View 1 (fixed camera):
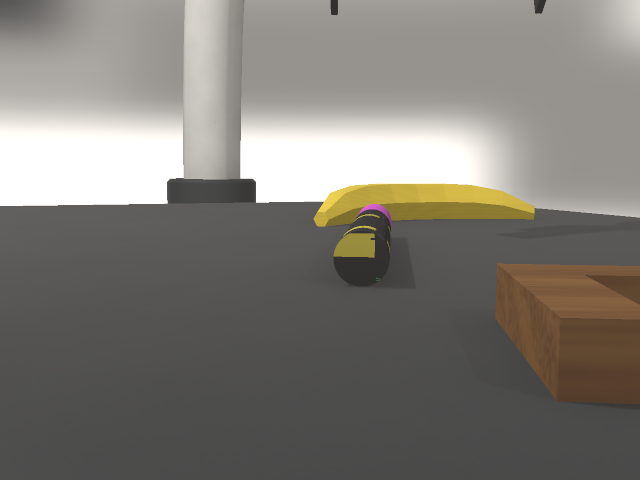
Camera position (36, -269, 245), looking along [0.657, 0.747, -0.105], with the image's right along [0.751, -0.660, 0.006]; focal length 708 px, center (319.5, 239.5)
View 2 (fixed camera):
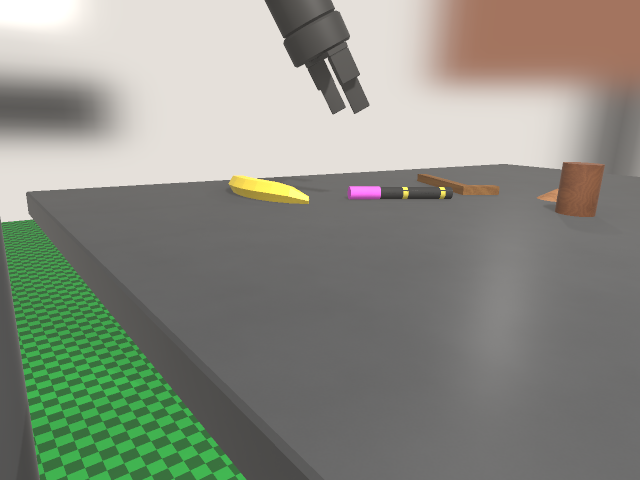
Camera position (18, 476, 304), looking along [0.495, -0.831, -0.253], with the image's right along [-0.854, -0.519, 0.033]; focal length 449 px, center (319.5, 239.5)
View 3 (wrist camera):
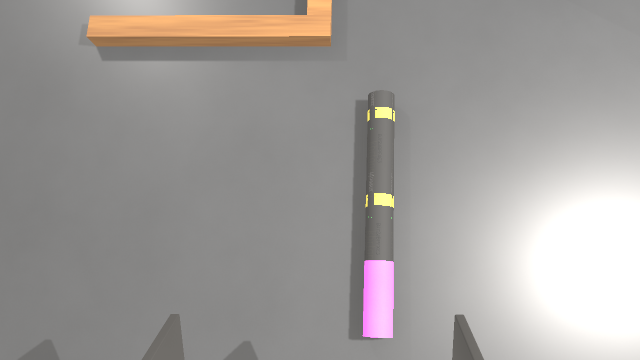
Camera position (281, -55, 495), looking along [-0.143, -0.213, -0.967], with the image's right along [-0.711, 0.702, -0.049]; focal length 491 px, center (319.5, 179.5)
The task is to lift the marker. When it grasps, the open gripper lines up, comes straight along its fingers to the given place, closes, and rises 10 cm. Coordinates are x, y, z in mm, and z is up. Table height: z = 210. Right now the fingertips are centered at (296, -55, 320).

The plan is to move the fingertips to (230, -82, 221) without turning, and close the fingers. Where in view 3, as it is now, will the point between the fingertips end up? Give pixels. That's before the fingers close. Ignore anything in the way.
(375, 207)

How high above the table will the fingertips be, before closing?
11 mm

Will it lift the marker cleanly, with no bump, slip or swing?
Yes

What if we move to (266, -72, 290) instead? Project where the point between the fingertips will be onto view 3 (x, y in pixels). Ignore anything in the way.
(342, 250)

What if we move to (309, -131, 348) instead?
(113, 196)
